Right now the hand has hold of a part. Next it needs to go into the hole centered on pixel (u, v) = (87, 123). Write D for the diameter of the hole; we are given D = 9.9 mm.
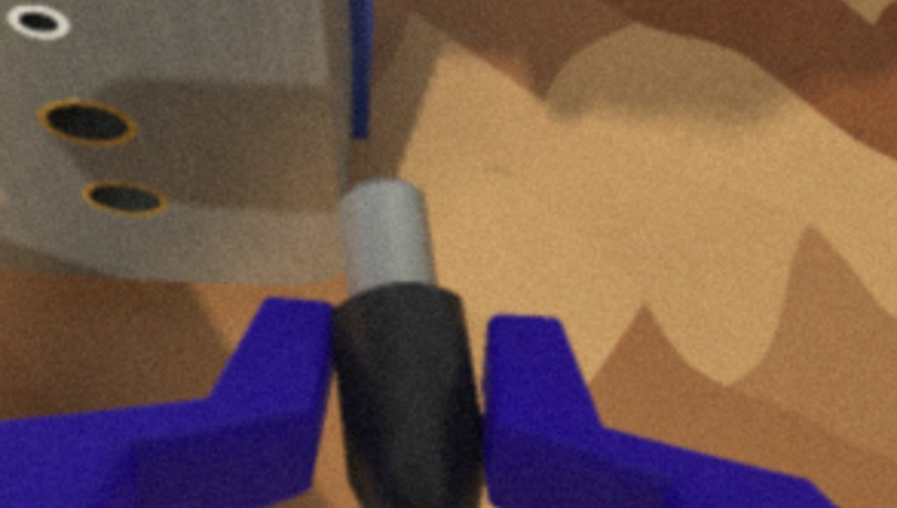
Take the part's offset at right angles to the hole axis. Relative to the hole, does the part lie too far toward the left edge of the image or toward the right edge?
It lies too far toward the right edge.
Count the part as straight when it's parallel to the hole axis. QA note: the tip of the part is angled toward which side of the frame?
Left
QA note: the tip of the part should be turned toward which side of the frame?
Right
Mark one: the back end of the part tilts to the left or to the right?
right
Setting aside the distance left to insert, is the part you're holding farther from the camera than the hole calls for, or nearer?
Nearer
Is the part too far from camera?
No
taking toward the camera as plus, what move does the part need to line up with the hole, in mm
-11 mm
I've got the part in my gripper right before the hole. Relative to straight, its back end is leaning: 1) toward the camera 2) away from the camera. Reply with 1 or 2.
1
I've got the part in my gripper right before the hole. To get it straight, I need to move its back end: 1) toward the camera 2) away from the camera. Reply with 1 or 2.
2
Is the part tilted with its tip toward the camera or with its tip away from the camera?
It's tilted 6° with its tip away from the camera.
